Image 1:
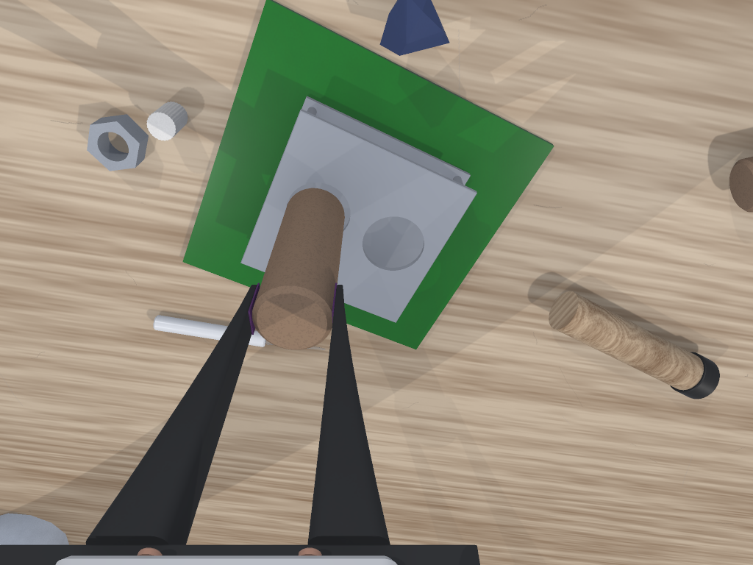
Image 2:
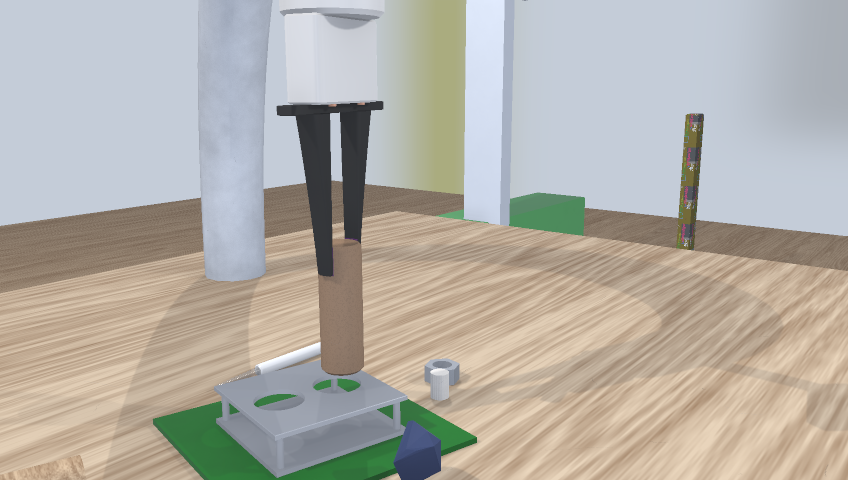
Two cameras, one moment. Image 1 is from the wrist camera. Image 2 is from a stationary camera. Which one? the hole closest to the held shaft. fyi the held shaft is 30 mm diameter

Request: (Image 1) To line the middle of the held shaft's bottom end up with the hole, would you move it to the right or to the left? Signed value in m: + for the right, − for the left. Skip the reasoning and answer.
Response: 0.001

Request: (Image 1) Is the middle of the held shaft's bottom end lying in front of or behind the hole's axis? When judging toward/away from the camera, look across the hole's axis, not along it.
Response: in front
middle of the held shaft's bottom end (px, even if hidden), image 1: (315, 213)
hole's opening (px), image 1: (318, 212)
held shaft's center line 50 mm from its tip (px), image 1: (304, 264)
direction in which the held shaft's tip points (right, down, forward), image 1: [0.00, -0.55, 0.83]
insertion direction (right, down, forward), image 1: [0.00, -0.55, 0.84]
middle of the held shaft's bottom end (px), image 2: (342, 368)
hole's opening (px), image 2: (336, 383)
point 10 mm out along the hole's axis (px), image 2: (336, 370)
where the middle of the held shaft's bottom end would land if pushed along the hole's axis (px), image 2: (343, 385)
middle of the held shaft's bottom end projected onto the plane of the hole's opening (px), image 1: (318, 203)

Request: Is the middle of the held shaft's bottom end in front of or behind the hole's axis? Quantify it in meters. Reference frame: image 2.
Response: in front, 0.003 m

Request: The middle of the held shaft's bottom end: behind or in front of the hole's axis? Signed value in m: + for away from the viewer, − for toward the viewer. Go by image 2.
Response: -0.003
